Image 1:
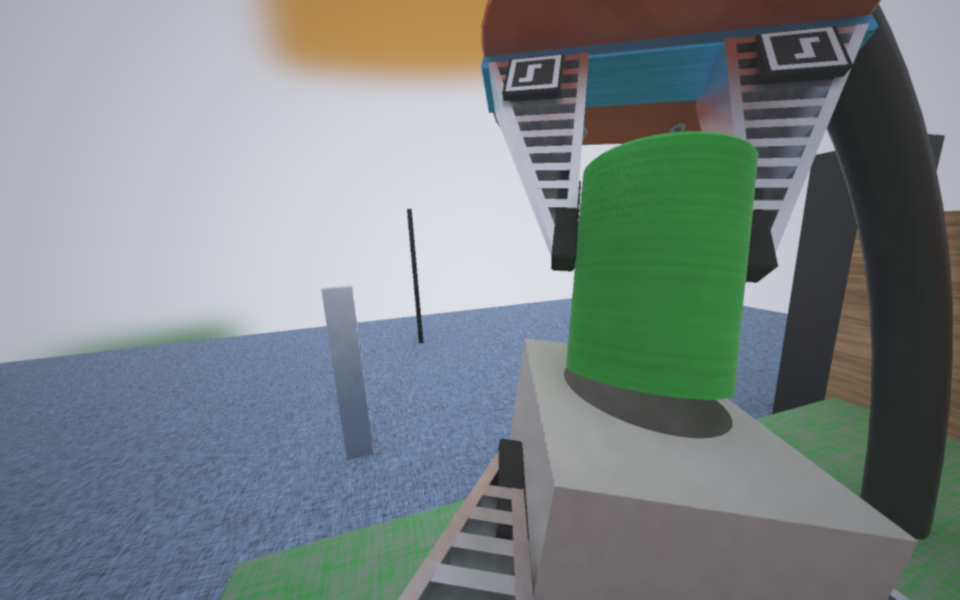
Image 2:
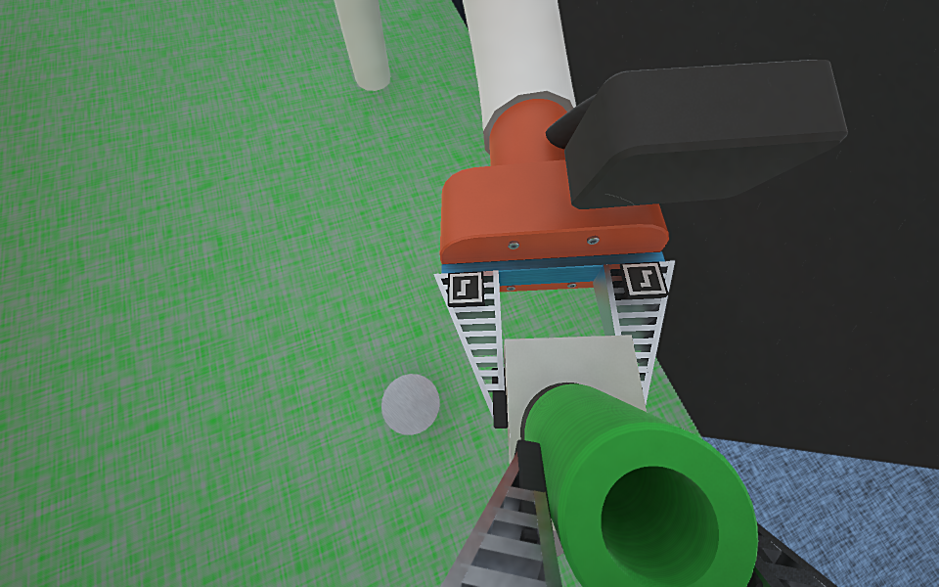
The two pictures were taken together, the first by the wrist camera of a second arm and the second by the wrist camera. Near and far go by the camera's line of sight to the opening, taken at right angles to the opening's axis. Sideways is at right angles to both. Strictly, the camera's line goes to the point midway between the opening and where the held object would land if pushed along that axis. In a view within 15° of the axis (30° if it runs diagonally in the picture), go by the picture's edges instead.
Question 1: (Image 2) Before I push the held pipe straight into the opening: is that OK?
Not yet. Swing the held pipe's back end 2 degrees left and 12 degrees up in the image, pivoting on its leading end. Then guide it straight in.
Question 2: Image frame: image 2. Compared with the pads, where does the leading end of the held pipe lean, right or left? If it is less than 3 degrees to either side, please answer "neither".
neither
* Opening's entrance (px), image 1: [639, 389]
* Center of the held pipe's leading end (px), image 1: [641, 375]
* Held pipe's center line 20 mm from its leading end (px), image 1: [648, 290]
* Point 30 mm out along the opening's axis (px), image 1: [670, 264]
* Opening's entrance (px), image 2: [572, 436]
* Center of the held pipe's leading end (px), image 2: [576, 437]
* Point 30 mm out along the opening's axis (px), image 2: [599, 447]
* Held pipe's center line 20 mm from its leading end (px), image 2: [599, 461]
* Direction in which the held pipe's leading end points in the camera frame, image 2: [0.06, 0.13, 0.99]
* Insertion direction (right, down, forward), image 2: [0.10, 0.33, 0.94]
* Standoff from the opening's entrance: 4 mm
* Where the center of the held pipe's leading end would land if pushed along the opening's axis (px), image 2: [574, 436]
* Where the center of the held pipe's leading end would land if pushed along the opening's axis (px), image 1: [637, 389]
